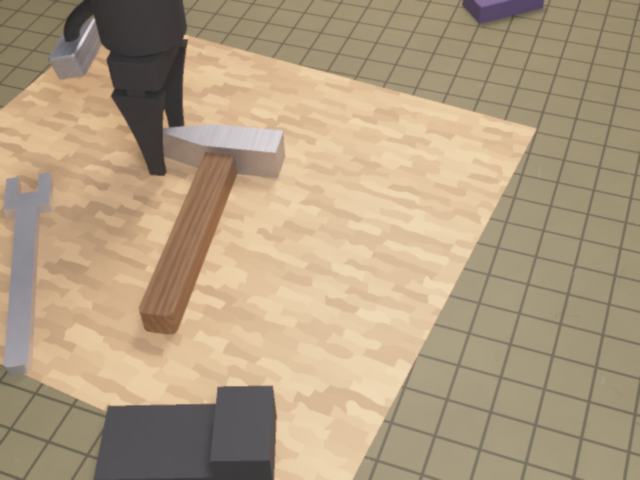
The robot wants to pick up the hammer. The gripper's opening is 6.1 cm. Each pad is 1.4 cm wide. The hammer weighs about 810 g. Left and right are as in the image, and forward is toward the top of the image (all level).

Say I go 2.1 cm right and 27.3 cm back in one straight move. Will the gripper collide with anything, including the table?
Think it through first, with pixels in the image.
Path of the gripper's tip: [168, 150] to [152, 389]
Height above the table: 0.7 cm to 0.7 cm
After 2.5 cm, a finger hits the hammer at [178, 127].
Answer: Yes.
